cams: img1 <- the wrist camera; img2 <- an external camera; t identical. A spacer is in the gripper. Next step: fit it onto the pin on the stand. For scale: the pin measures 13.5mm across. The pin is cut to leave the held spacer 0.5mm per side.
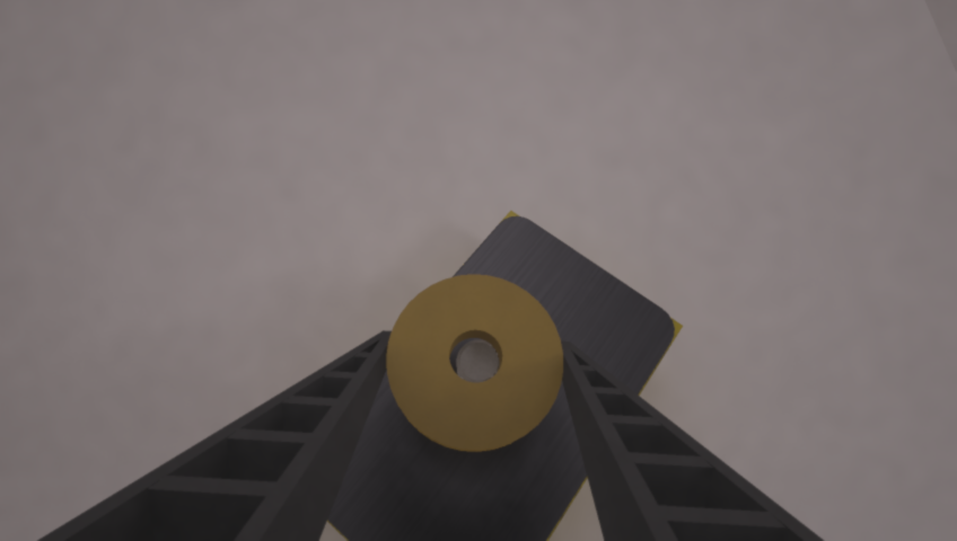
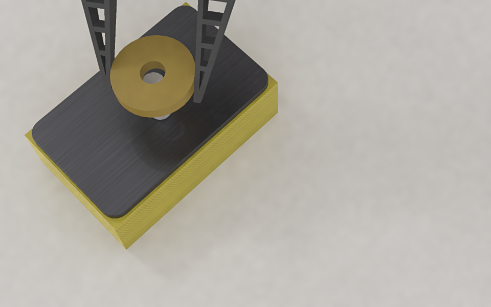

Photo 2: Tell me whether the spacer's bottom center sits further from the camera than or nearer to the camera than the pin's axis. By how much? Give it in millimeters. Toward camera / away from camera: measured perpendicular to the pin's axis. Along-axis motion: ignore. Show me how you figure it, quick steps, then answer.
Photo 2: bottom at (155, 79), pin at (152, 81)
Photo 1: bottom at (474, 362), pin at (479, 361)
Let g be the gap along the axis, d the offset away from photo 2's camera, and s the offset to the right in photo 2
s ≈ 1.7 mm
In photo 2 it looks 0.8 mm out along the axis: 0.49 g + 0.87 d = 0.8
In photo 1 it looks -0.6 mm out along the axis: 0.22 g - 0.84 d - 0.49 s = -0.6
Solving: g = 1.5 mm, d = 0.1 mm
Answer: 0.1 mm further
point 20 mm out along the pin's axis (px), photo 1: (481, 343)
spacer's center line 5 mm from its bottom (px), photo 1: (475, 358)
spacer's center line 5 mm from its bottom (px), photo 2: (153, 75)
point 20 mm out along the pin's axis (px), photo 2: (147, 64)
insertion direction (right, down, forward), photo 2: [0.04, 0.40, 0.92]
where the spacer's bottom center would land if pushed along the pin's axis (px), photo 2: (155, 80)
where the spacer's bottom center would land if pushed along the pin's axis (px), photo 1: (474, 363)
